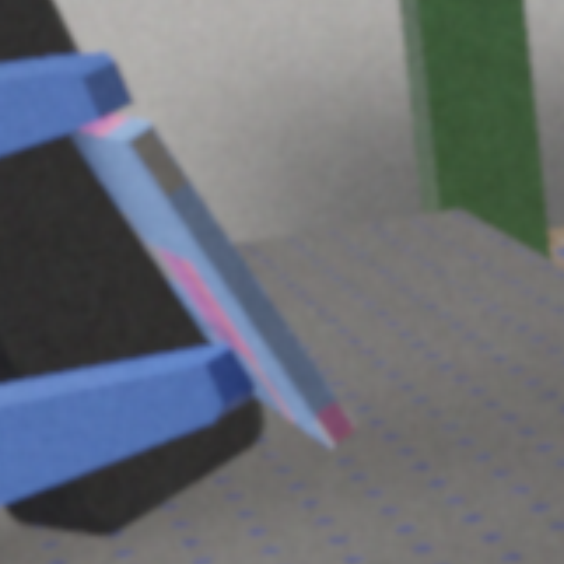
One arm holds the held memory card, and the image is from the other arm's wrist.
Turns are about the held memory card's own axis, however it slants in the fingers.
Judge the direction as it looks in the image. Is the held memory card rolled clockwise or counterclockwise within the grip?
counterclockwise
